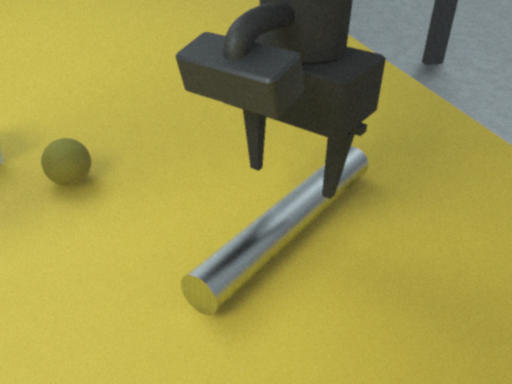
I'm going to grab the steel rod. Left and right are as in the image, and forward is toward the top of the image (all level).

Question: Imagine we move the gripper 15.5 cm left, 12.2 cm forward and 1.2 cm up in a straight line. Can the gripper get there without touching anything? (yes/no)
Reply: yes
